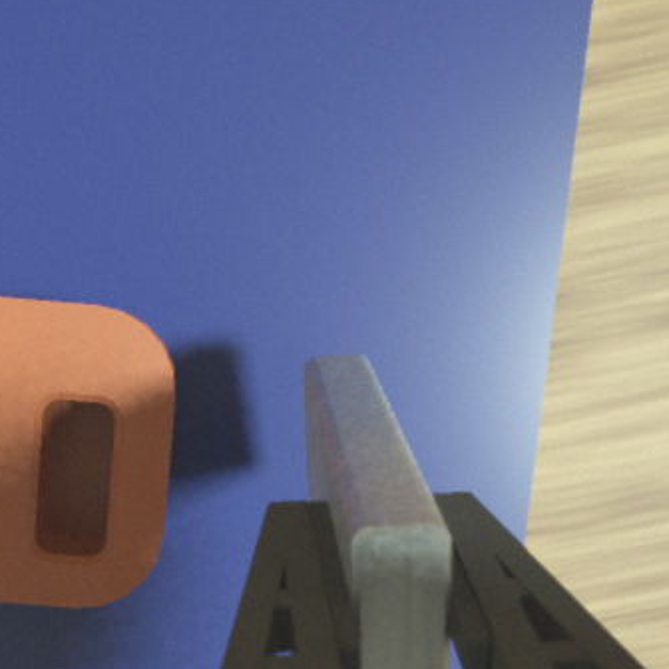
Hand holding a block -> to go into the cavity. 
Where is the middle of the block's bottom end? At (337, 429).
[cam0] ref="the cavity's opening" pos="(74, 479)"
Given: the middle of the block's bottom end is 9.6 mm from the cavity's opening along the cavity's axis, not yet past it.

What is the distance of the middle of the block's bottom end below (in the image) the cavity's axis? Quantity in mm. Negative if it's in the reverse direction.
-8
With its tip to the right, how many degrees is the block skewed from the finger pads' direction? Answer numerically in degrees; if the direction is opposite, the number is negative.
0
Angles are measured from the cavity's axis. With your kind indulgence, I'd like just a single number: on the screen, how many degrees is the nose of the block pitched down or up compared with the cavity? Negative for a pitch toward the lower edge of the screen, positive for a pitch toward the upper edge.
+12°
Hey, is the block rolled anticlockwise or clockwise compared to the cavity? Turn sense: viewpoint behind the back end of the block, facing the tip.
Anticlockwise
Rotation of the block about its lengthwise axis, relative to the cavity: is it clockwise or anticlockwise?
Anticlockwise
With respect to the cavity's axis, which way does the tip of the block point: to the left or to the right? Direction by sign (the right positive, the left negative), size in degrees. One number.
+1
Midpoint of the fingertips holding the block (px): (369, 514)
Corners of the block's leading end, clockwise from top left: (308, 360), (364, 356), (366, 495), (312, 498)
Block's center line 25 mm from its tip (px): (356, 488)
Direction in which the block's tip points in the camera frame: [0.02, -0.37, 0.93]
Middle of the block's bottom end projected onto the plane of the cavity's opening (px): (330, 423)
